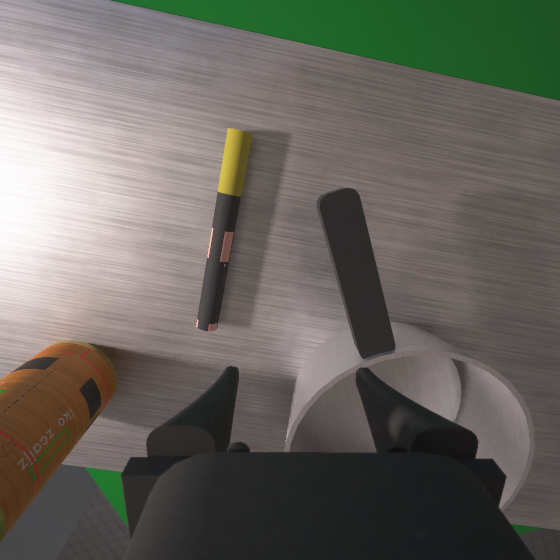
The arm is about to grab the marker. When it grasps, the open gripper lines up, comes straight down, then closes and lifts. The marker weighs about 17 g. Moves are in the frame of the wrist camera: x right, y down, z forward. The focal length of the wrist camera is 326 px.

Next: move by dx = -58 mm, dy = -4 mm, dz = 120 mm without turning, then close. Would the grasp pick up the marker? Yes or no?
Yes
